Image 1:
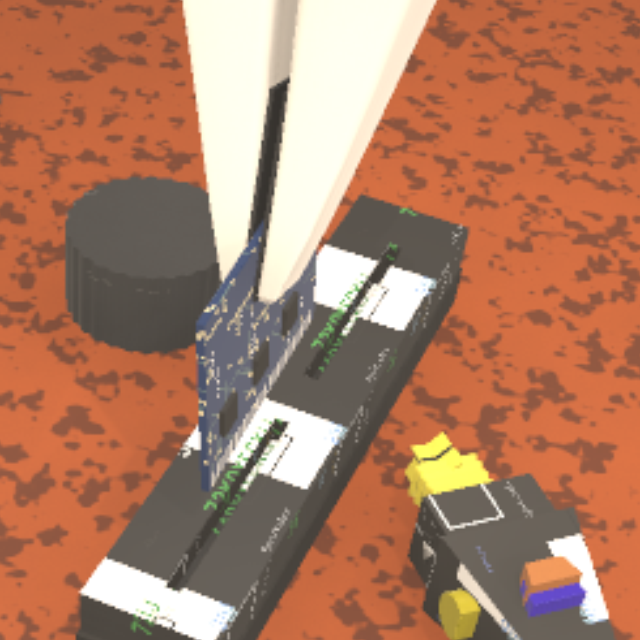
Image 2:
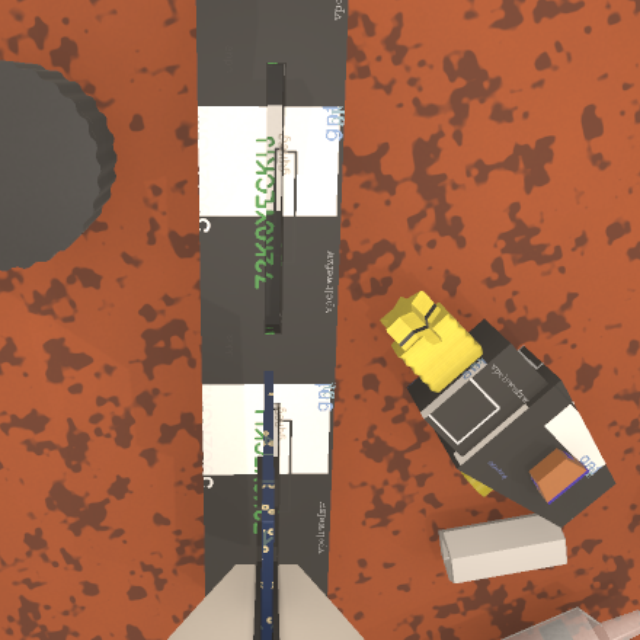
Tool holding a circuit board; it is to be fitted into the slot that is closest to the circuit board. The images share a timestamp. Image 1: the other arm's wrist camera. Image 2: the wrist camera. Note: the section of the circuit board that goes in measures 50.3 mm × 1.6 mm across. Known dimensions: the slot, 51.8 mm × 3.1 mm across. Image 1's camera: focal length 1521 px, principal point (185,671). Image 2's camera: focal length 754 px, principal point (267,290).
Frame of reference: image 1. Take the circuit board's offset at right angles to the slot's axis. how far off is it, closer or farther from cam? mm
farther, 14.4 mm

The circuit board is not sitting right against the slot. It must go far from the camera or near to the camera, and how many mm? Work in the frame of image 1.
Near to the camera, by 14.4 mm.

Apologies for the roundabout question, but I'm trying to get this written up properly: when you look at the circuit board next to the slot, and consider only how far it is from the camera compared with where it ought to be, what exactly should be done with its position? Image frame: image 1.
Move it closer to the camera

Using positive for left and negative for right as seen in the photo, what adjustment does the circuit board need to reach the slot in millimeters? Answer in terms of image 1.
+3.4 mm

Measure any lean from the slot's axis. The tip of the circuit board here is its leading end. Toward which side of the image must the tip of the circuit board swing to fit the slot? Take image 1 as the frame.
Left

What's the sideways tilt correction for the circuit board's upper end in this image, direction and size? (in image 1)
Right, 4.6°

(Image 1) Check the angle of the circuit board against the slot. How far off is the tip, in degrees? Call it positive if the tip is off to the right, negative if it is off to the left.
+4.6°

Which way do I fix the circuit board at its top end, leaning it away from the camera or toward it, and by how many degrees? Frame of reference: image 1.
Away from the camera, 5.3°
